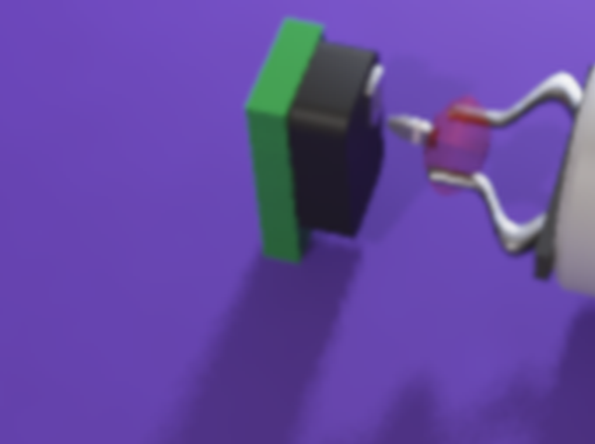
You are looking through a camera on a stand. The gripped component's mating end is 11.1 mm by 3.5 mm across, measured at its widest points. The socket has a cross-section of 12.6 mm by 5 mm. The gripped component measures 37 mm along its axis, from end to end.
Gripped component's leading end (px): (387, 122)
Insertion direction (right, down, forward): [-0.97, -0.18, 0.18]
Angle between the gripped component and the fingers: 8.0°
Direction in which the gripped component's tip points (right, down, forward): [-0.94, -0.31, 0.12]
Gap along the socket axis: 5.2 mm
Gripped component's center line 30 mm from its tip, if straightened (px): (467, 139)
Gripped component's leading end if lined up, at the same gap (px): (391, 101)
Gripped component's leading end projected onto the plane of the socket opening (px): (373, 119)
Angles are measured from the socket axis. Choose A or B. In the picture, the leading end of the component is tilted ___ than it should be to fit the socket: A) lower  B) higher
B
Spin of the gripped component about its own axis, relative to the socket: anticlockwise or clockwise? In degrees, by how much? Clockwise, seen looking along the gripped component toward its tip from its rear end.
Hard to tell from this view: somewhere between 20.0° clockwise and 33.0° anticlockwise. I'd look again from closer, or from another side.
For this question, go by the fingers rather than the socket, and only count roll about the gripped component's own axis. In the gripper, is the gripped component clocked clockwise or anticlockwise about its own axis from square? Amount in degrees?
Can't tell exactly from this view: probably between 30.0° clockwise and 23.0° anticlockwise. I'd look again from closer, or from another side.
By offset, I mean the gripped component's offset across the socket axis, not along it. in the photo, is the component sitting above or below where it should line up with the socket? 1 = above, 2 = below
2
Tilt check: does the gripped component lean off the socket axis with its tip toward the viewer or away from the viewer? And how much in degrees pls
Unclear from this view: probably between 25.0° toward and 2.0° away. I'd look again from closer, or from another side.
